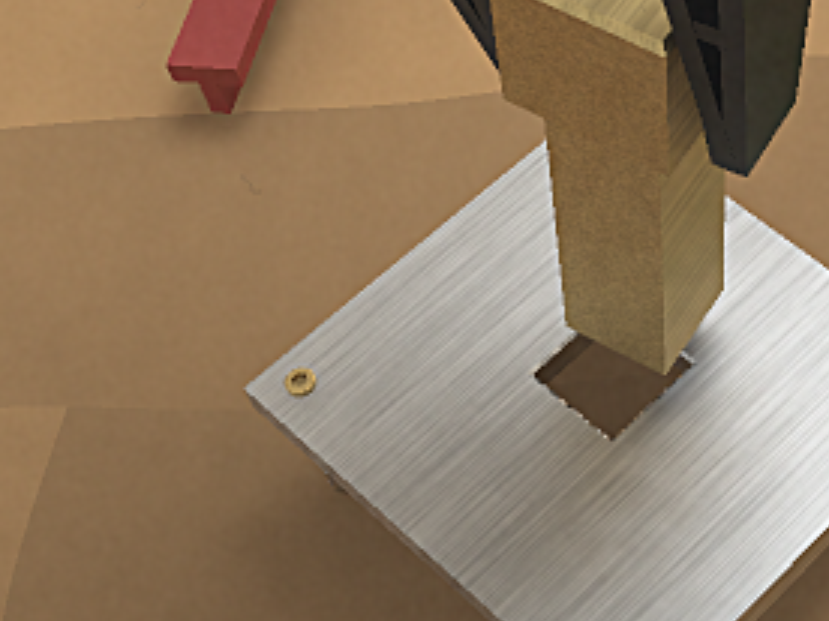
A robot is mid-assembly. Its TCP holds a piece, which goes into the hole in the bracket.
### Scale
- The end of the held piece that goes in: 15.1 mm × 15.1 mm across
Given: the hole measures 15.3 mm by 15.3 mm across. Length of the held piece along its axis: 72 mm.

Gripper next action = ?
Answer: Swing the piece's top 5° to the left and 2° further from the camera, pivoting on its tip. Roll it 14° clockwise, as seen from its top. Shift the piece 5.9 mm to the left and 2.9 mm nearer to the camera. Then guide it straight in.
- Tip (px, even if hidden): [645, 311]
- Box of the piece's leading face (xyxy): [575, 254, 714, 370]
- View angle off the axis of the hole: 33°
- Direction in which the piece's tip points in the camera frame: [-0.06, 0.58, 0.81]
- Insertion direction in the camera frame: [0.03, 0.60, 0.80]
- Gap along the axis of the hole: 7.1 mm
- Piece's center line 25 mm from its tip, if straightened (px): [623, 199]
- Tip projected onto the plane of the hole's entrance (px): [651, 340]
